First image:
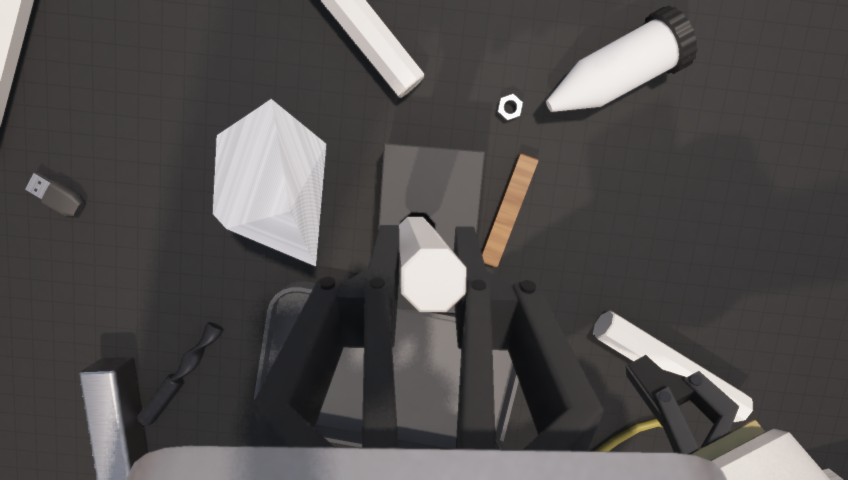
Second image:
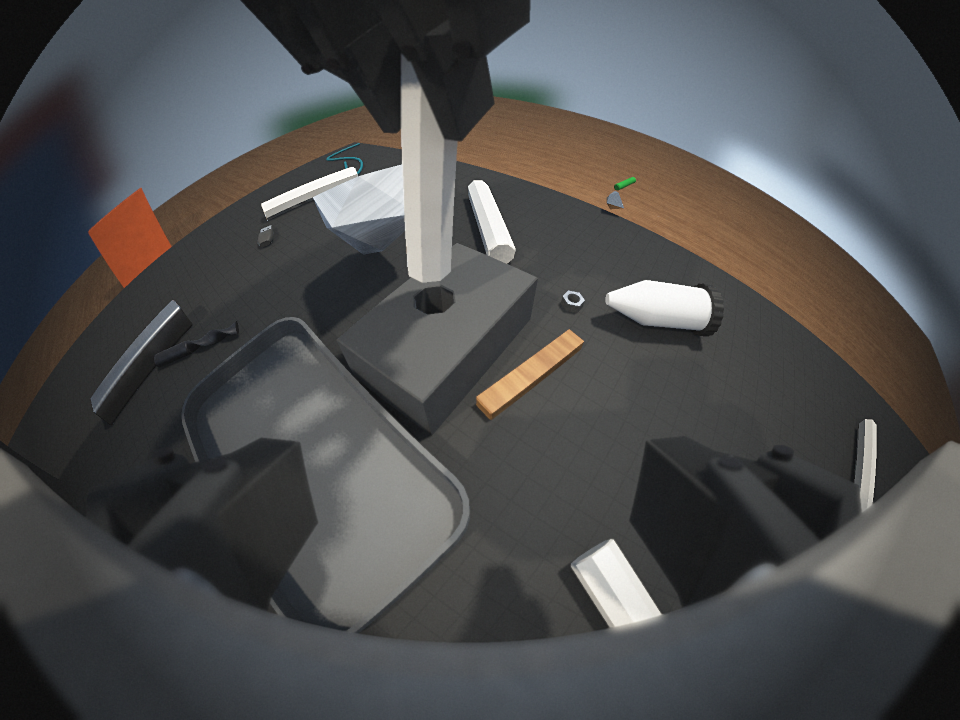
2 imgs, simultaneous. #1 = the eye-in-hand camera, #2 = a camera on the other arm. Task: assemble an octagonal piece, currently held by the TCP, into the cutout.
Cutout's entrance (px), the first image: (417, 230)
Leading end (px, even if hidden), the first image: (414, 234)
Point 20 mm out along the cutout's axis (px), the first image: (417, 235)
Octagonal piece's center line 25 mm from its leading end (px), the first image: (417, 241)
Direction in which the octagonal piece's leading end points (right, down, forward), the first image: [-0.07, -0.13, 0.99]
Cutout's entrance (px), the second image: (434, 298)
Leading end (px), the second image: (428, 269)
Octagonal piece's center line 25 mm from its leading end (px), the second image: (428, 223)
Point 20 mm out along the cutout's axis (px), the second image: (430, 267)
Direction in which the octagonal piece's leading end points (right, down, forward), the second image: [-0.09, 0.58, 0.81]
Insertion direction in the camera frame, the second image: [-0.02, 0.59, 0.81]
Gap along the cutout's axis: 18 mm
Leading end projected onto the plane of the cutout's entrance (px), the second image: (432, 297)
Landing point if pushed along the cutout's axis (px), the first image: (415, 229)
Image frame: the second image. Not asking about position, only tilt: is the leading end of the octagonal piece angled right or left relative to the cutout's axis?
Left
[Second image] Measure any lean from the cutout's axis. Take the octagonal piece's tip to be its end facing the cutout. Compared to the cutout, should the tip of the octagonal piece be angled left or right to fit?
Right.
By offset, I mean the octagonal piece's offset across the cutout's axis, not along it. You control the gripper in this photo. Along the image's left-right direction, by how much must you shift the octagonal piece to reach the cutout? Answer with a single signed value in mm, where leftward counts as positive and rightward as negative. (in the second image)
-1 mm
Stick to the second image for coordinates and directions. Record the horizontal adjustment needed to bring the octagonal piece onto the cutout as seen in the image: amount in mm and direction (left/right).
1 mm right
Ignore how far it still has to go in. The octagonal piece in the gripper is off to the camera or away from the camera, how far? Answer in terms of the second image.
Away from the camera, 1 mm.
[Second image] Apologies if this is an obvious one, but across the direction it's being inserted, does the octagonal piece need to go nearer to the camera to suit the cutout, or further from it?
nearer
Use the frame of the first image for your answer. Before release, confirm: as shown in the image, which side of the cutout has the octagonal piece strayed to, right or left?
Left
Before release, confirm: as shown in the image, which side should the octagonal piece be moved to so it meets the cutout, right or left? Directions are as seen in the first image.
Right
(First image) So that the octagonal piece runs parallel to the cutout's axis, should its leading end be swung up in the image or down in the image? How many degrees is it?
2 degrees up
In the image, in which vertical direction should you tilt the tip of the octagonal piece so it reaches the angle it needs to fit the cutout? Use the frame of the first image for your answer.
Up
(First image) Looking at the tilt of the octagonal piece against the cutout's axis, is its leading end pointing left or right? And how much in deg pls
4 degrees left
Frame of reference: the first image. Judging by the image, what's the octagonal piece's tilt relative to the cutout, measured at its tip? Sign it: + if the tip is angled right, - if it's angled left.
-4°
